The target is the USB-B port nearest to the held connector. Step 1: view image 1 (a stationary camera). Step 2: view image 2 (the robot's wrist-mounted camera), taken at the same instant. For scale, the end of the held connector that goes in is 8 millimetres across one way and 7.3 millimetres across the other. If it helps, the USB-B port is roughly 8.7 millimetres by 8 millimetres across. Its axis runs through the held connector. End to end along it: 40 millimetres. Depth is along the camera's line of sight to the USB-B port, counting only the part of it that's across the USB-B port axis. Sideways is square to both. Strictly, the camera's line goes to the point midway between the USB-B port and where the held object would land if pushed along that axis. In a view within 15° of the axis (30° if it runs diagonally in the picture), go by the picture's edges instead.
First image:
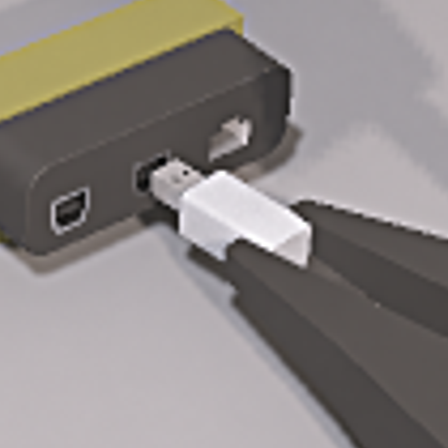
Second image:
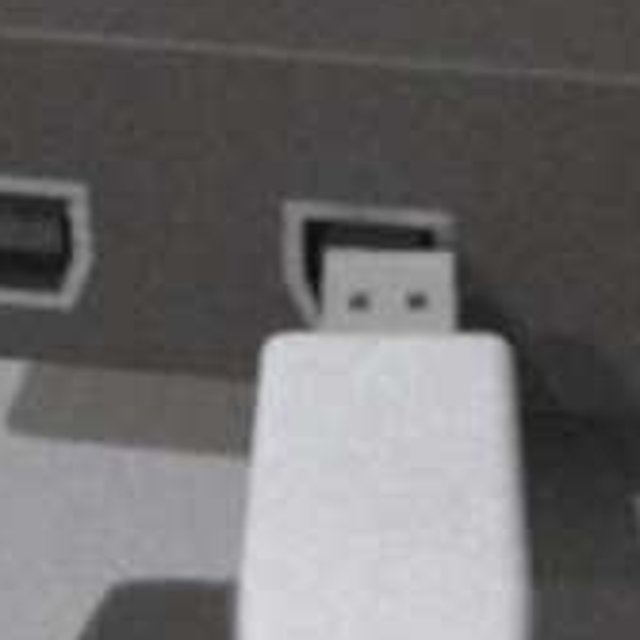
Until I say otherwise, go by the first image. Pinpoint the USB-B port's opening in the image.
(151, 175)
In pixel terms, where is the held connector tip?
(162, 178)
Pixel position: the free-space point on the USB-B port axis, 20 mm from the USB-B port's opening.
(206, 217)
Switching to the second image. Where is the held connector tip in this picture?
(388, 296)
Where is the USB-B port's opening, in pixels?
(367, 272)
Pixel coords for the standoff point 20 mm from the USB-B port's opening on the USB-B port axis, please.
(320, 468)
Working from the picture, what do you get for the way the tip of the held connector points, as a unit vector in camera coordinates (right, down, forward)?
[0.00, -0.58, 0.82]
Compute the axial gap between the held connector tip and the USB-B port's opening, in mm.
2
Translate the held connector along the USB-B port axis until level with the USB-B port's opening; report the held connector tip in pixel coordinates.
(392, 278)
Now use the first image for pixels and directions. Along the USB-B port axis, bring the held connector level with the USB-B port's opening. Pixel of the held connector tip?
(156, 173)
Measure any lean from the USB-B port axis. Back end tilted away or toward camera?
away
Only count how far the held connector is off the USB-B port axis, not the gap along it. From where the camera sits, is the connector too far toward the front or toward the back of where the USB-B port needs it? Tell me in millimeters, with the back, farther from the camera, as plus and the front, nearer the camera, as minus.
+1 mm
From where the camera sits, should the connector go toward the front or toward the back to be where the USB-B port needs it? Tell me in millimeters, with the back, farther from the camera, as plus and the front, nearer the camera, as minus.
-1 mm
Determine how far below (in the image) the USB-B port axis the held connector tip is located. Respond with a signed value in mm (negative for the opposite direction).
-1
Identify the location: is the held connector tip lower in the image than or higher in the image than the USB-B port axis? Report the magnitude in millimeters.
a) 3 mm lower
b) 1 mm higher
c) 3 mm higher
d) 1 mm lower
b
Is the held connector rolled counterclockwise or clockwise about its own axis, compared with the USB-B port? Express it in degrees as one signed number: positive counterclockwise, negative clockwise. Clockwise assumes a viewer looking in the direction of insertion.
0
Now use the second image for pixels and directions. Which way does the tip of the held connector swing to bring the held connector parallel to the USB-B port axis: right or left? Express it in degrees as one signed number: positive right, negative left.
+7
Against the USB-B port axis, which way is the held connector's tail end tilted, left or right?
Right
